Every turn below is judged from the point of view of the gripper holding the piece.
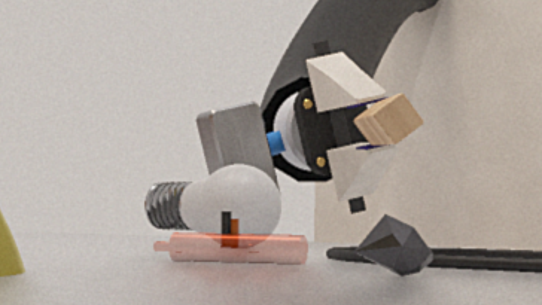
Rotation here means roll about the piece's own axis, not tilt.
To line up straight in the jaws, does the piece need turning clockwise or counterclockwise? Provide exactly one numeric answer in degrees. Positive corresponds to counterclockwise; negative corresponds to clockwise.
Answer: 24
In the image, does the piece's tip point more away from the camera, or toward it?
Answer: toward
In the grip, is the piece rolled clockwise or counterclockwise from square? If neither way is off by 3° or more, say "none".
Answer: clockwise
